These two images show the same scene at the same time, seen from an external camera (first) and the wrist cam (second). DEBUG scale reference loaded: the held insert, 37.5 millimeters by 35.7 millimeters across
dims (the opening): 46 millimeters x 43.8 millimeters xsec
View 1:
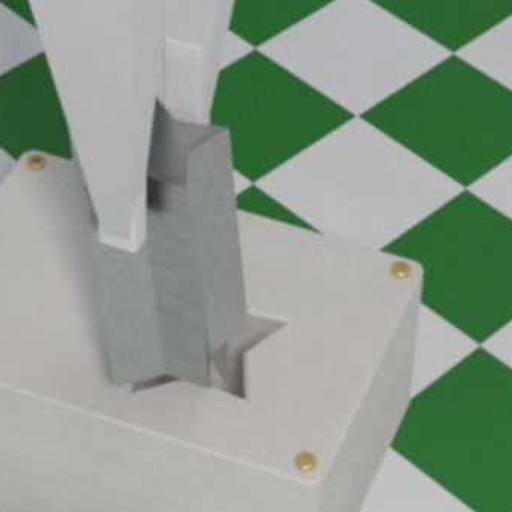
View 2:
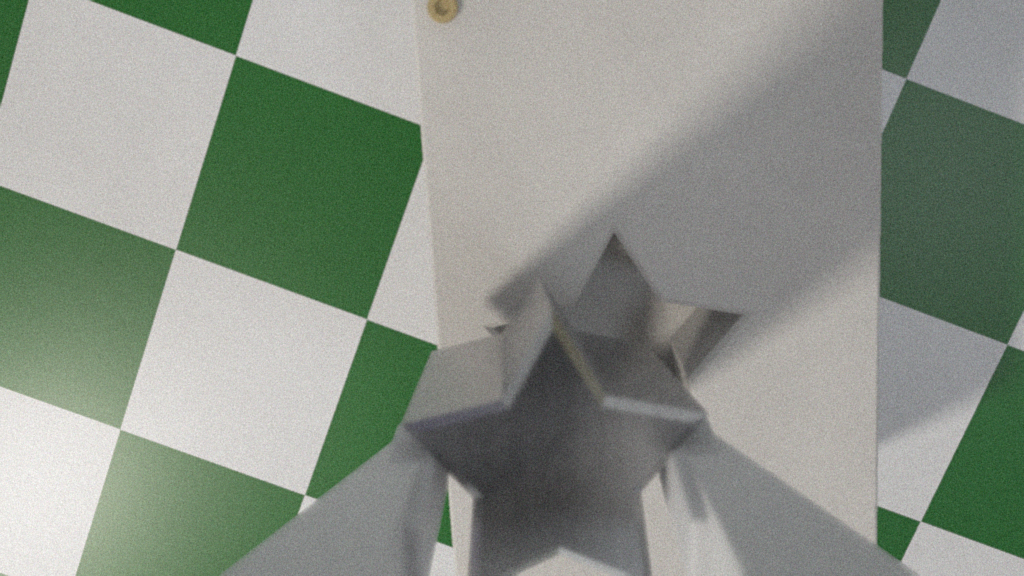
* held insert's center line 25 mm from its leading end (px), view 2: [544, 408]
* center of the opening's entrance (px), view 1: [195, 335]
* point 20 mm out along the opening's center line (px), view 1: [195, 280]

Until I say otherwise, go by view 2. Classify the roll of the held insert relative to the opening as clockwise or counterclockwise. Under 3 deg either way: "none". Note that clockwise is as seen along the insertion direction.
none

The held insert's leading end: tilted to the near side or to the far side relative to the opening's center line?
far side

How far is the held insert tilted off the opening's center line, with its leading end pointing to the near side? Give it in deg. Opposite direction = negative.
-7

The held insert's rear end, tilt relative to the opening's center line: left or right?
right

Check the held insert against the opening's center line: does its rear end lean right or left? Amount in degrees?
right, 3 deg
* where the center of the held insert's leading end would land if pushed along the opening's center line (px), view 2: [539, 364]

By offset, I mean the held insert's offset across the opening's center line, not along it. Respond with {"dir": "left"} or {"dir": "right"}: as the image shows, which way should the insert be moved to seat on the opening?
{"dir": "right"}
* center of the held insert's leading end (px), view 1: [170, 347]
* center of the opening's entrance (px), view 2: [619, 361]
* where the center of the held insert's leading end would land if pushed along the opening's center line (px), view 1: [171, 375]
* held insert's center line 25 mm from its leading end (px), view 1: [160, 269]
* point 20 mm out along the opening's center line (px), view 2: [627, 393]
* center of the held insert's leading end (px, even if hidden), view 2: [539, 380]
